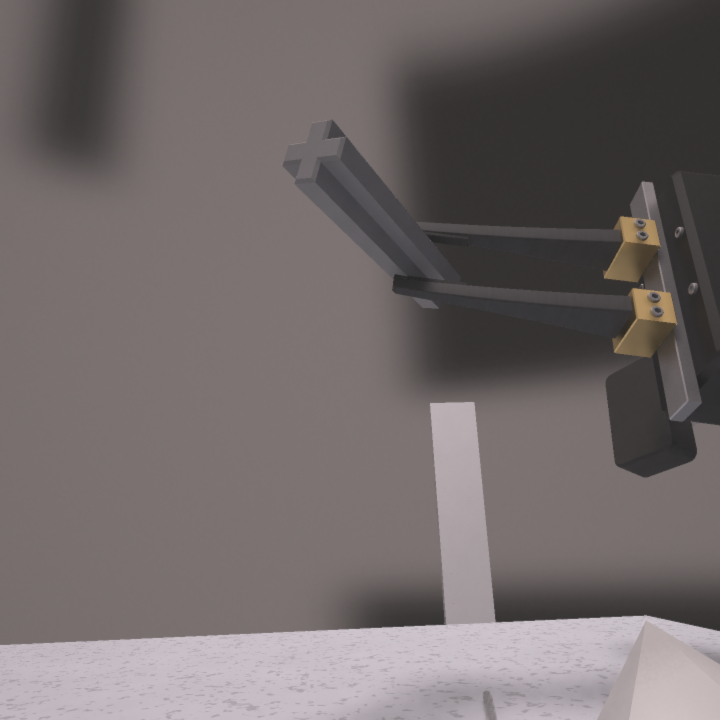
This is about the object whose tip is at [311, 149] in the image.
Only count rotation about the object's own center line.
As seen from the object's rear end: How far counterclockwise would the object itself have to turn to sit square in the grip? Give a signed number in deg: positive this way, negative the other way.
-15
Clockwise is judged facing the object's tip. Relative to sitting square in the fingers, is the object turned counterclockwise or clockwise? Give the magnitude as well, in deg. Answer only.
15° clockwise
